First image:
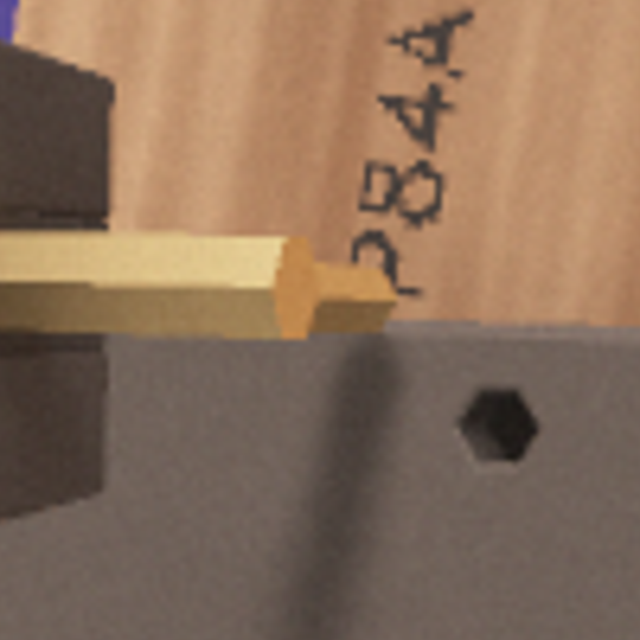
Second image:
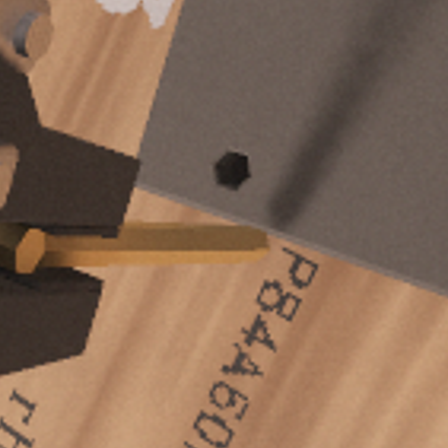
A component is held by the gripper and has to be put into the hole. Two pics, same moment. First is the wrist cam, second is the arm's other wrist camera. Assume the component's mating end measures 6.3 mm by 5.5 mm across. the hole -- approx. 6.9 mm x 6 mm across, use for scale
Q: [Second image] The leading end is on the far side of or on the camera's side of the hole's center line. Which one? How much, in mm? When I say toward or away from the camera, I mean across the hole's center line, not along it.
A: 7.4 mm to the camera's side
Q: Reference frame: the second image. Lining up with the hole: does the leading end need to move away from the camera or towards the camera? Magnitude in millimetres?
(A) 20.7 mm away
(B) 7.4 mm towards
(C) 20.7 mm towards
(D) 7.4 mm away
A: D
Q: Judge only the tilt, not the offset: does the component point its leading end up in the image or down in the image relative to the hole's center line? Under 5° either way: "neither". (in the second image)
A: neither
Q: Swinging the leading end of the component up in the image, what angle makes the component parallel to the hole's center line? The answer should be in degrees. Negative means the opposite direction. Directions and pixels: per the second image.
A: 0
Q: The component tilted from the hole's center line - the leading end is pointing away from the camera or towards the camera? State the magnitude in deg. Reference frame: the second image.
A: 1° towards
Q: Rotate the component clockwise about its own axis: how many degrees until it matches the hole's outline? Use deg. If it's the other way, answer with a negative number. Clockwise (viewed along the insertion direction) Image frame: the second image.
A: 0
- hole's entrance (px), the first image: (496,429)
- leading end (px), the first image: (364,300)
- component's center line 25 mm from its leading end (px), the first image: (239,294)
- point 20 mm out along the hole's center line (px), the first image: (407,438)
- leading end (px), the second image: (254,244)
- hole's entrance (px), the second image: (231,169)
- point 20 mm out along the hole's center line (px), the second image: (182,161)
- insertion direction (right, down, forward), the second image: [0.55, 0.02, 0.84]
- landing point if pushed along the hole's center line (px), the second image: (264,244)
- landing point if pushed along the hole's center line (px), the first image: (386,300)
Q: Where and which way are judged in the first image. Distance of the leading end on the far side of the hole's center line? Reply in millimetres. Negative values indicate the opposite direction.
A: 9.2
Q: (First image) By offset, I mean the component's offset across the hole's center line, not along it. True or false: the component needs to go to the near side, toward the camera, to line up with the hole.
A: True
